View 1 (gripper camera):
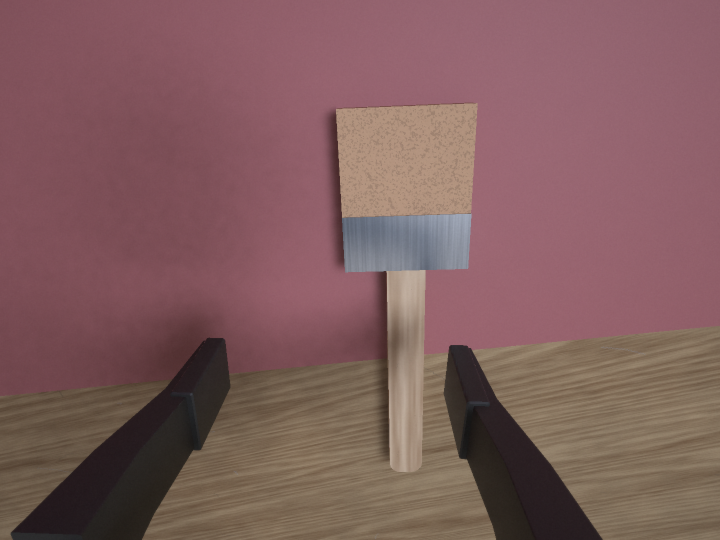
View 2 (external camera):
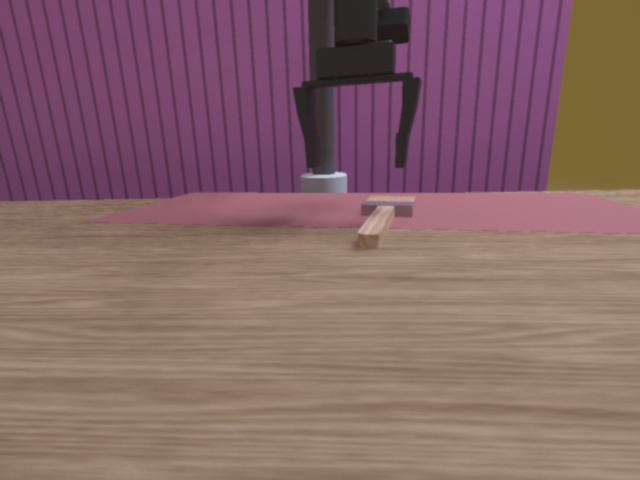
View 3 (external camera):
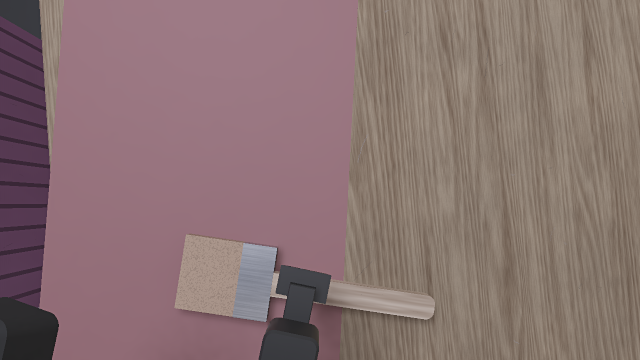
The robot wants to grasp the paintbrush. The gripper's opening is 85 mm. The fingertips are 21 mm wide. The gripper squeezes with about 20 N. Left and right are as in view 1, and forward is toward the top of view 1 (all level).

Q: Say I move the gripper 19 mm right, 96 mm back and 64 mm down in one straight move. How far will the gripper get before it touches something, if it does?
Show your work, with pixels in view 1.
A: Path of the gripper's tip: (336, 366) to (377, 437)
Height above the table: 56 mm to -7 mm
After 105 mm, a finger hits the table at (450, 421).
Answer: About 105 mm

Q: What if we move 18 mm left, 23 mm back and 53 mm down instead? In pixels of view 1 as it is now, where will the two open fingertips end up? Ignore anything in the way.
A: (230, 340) and (391, 345)

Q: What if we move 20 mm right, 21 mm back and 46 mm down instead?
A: (299, 345) and (467, 350)
